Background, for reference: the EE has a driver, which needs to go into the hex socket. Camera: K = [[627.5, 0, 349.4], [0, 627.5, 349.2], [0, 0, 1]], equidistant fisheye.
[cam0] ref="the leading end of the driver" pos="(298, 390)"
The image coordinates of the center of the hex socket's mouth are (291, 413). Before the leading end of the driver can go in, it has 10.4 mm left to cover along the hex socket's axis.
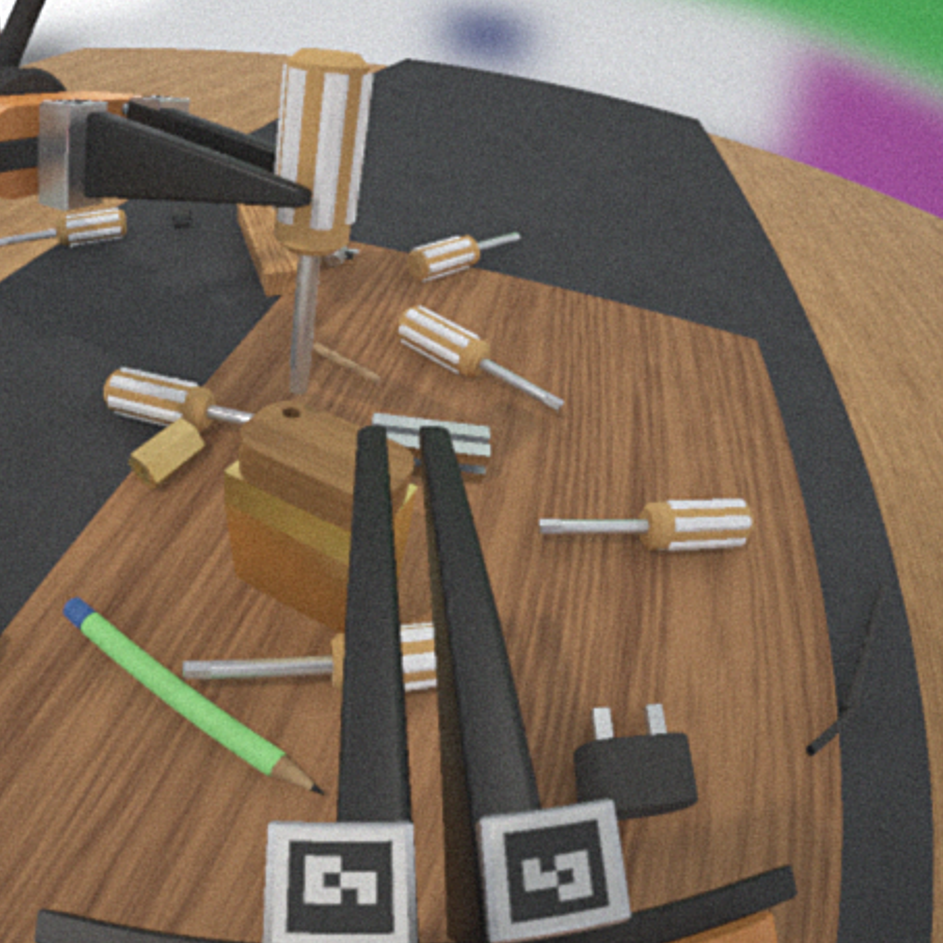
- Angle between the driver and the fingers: 91°
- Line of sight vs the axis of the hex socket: 56°
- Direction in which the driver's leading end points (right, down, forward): [-0.11, 0.85, 0.52]
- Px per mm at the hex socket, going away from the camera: 1.6
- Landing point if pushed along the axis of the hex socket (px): (295, 415)
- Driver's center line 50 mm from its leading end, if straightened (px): (312, 252)

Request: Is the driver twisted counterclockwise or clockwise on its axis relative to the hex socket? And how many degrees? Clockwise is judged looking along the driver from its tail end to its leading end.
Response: Hard to tell from this view: somewhere between 3° clockwise and 41° counterclockwise. A closer look or another angle would help.

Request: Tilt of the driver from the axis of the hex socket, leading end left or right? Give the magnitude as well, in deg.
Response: Right, 1°

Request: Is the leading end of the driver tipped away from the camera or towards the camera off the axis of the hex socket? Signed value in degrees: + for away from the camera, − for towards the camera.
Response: +3

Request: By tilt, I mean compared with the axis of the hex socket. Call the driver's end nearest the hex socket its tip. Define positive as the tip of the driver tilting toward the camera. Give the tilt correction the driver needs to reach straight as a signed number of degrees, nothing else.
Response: 3
